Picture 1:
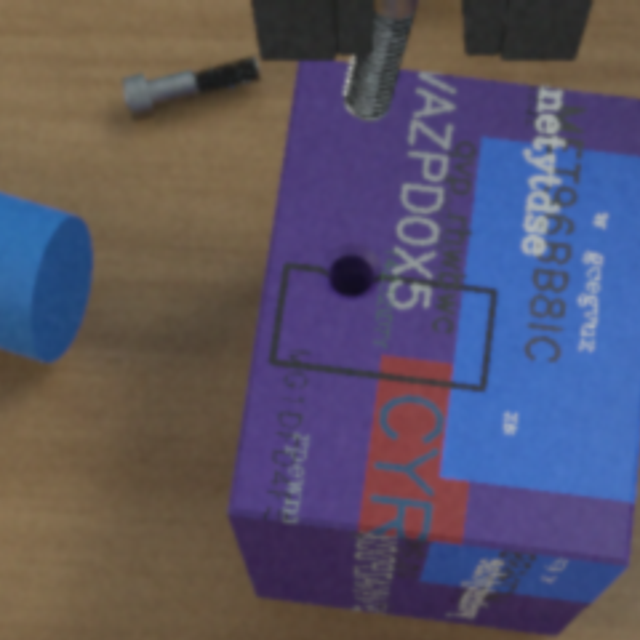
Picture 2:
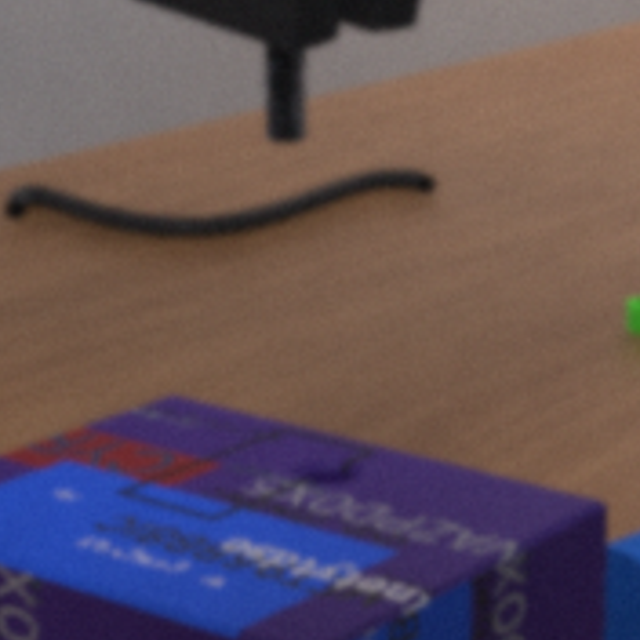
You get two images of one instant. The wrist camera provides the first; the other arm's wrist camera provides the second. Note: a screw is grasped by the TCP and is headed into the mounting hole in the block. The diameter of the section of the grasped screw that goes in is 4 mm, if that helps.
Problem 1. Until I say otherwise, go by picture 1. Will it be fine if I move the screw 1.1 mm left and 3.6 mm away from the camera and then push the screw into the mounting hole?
No. Swing the screw's top 9° left and 6° towards the camera, pivoting on its tip. Then make that move, and guide it straight in.
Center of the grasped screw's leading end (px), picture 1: (366, 102)
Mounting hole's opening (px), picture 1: (351, 271)
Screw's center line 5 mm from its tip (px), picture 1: (378, 53)
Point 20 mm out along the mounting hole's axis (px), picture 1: (352, 160)
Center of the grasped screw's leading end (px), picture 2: (286, 137)
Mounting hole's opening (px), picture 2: (328, 471)
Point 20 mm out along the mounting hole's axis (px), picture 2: (326, 273)
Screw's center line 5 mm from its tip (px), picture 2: (285, 87)
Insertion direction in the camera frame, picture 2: [-0.03, 0.96, 0.27]
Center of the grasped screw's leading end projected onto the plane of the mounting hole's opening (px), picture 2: (290, 468)
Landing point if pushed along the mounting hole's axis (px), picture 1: (360, 302)
